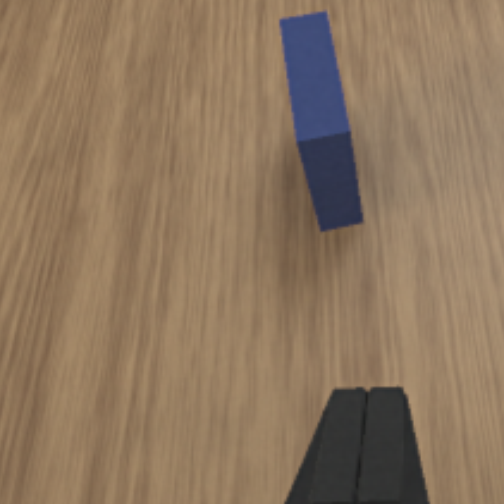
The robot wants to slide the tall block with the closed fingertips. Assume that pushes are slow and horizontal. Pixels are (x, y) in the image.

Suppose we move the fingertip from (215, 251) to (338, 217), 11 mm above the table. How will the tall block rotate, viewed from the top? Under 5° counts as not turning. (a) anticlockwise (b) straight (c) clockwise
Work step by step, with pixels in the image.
In the image, it goes mostly right.
The center of mass is at (323, 126). Projected to the push's height, it's at (330, 160).
The push's line passes below the center of mass.
Pushing right, below the center of mass, turns it counterclockwise.
Answer: a
